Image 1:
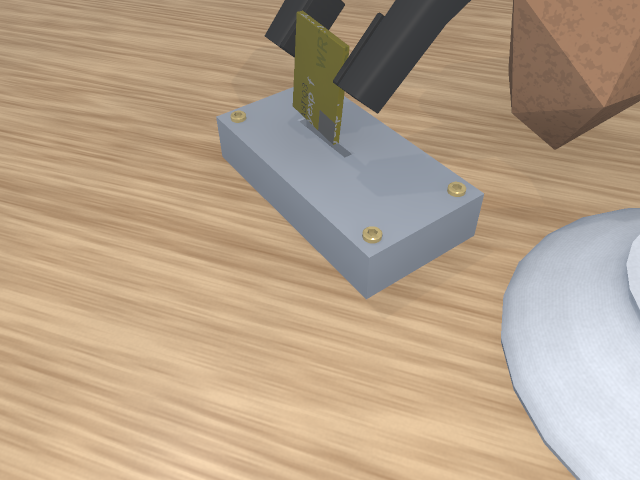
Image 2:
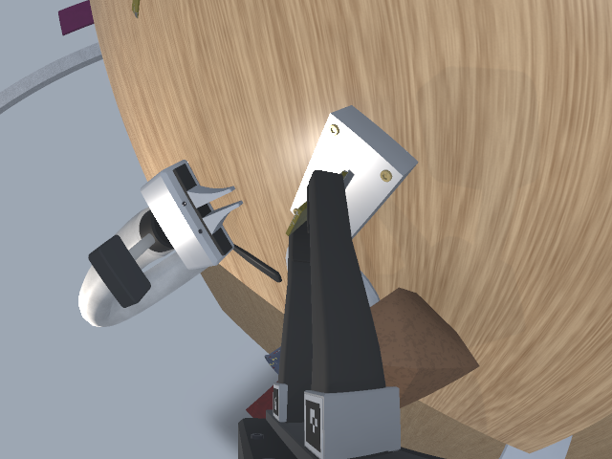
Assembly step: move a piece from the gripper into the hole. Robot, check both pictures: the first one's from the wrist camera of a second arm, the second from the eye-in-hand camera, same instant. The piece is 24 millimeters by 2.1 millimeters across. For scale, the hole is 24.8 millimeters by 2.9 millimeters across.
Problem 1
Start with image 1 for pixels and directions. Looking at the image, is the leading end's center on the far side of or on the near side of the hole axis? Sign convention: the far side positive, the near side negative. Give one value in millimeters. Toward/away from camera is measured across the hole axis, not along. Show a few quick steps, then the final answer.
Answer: Image 1: leading end at [314, 124], hole at [324, 135]
Image 2: leading end at [337, 185], hole at [341, 188]
Let g be the gap along the axis, d the offset away from image 1's camera, and s the offset to the right in image 1
s ≈ -3.1 mm
In image 1 it looks 3.6 mm out along the axis: 0.82 g + 0.57 d + 0.01 s = 3.6
In image 2 it looks 1.0 mm out along the axis: 0.74 g - 0.63 d + 0.23 s = 1.0
Solving: g = 3.5 mm, d = 1.4 mm
Final answer: 1.4

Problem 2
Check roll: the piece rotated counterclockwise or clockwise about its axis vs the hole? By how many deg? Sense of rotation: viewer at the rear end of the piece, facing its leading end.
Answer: Clockwise, 3°

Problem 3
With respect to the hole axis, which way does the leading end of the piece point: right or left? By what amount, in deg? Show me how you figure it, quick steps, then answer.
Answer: Leading end at [314, 124]
30 mm back along its center line: [321, 34]
If it were straight, that would be at [313, 34]
The difference has a component of 8.7 px right
At about 3.55 px/mm, that's 8.7 / 3.55 = 2.5 mm
Its rear end leans asin(2.5 / 30) = 5° that way, so its leading end points left
Final answer: Left, 5°

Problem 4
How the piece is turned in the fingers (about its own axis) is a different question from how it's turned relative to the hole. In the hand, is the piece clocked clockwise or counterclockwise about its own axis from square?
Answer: Clockwise

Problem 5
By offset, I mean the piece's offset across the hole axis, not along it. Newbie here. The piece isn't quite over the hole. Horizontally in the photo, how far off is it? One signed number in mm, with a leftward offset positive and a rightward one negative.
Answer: +3.1 mm

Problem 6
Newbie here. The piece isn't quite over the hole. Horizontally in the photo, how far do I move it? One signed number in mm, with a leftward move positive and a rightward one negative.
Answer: -3.1 mm
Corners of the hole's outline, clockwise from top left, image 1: [299, 120], [306, 117], [352, 153], [344, 156]
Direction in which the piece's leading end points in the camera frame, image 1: [-0.06, 0.71, 0.70]
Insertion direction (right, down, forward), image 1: [0.02, 0.71, 0.70]
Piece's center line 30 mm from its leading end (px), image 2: [295, 220]
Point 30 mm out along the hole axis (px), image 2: [300, 218]
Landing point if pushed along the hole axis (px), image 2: [341, 182]
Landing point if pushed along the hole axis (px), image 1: [315, 133]
